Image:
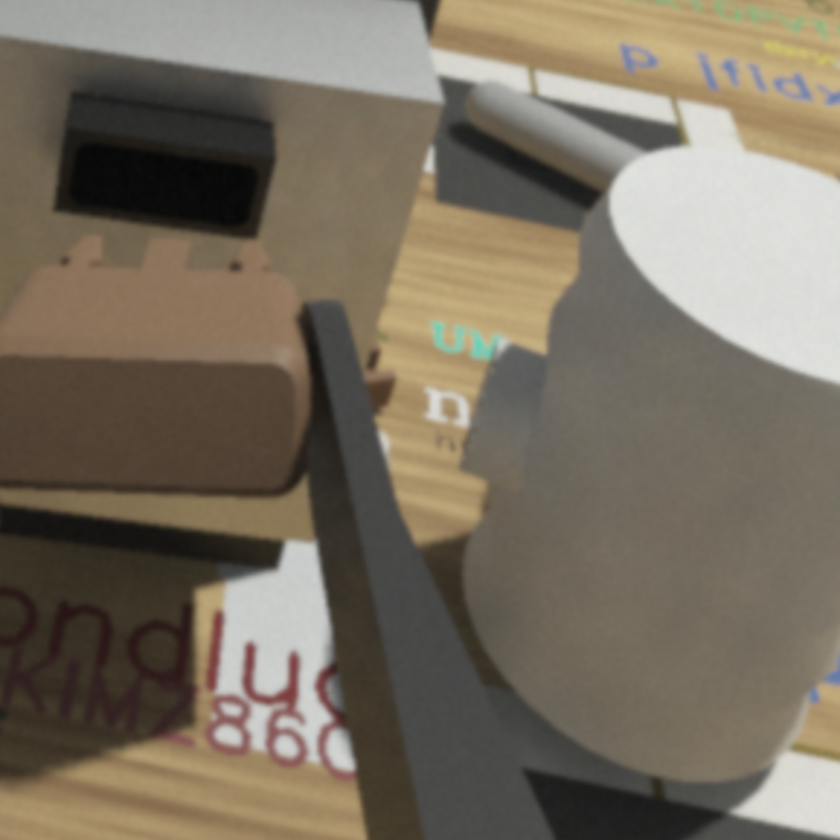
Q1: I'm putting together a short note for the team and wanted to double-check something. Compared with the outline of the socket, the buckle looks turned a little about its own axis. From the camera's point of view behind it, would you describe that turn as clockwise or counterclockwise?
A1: Counterclockwise
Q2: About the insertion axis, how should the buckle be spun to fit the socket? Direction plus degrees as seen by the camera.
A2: CW 9°
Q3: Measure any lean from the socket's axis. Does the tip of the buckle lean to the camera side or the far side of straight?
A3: It leans to the far side, by 27°.
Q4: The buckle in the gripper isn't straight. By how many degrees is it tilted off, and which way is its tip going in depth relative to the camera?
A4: 27°, tip away from the camera
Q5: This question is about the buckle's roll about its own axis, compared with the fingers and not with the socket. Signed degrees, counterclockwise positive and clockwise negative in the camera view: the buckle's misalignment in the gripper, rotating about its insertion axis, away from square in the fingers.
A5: -5°
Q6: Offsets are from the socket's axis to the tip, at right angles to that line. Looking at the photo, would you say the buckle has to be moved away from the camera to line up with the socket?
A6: Yes
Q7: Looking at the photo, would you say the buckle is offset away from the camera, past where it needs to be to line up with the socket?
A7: No
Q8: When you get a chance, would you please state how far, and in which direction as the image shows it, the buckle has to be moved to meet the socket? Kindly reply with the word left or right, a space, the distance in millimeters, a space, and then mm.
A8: left 1.0 mm
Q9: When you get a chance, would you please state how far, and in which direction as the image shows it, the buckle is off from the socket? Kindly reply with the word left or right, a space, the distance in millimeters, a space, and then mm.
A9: right 1.0 mm
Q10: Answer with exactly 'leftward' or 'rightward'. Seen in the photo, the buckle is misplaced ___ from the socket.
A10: rightward
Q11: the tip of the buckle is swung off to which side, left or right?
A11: right
